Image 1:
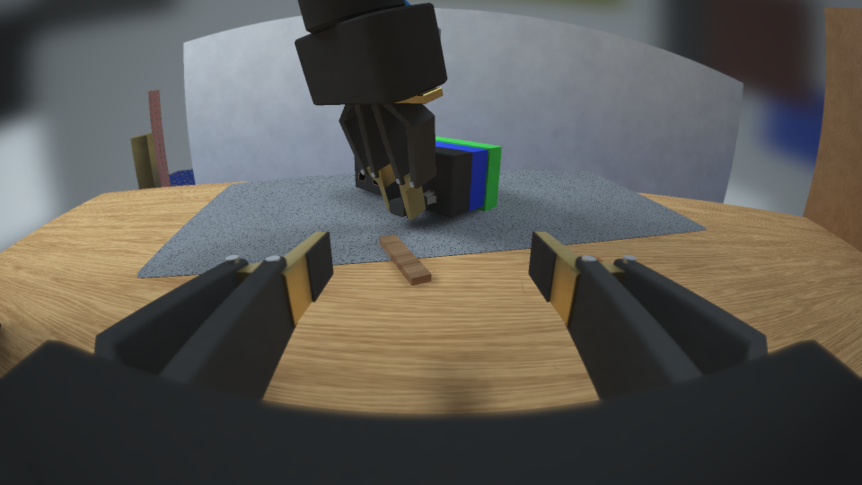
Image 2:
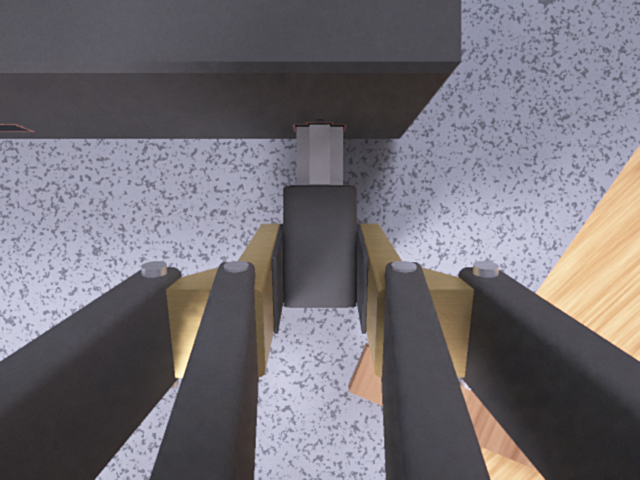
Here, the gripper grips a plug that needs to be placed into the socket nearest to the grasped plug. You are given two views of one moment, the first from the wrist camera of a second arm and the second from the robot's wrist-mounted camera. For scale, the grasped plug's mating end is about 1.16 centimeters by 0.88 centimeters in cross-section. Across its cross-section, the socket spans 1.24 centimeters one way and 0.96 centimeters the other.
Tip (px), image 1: (431,197)
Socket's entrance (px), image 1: (431,197)
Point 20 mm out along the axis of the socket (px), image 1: (416,201)
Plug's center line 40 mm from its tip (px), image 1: (400,207)
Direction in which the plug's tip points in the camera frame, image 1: [0.67, -0.30, 0.68]
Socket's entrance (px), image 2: (319,128)
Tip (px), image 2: (319,129)
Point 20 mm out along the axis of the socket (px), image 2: (319,206)
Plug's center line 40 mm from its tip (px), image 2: (320,284)
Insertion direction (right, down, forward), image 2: [0.00, -1.00, 0.00]
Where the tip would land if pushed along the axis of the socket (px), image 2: (319,128)
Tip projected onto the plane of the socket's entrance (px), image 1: (431,197)

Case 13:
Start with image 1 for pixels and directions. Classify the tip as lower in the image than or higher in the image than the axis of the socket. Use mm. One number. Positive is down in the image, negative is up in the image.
0.3

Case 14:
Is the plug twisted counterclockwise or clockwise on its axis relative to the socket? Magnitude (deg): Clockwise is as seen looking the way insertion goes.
0°

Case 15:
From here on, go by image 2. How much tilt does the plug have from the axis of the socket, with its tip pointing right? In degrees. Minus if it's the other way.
0
